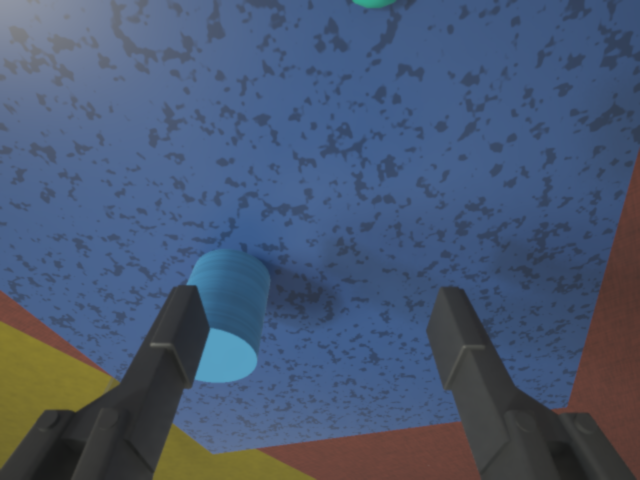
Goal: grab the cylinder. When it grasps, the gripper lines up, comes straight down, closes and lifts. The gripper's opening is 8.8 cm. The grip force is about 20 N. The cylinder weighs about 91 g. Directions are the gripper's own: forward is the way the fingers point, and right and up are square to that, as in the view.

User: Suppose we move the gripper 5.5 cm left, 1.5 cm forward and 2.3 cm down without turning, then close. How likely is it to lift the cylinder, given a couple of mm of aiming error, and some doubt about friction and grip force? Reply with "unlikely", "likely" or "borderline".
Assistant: borderline
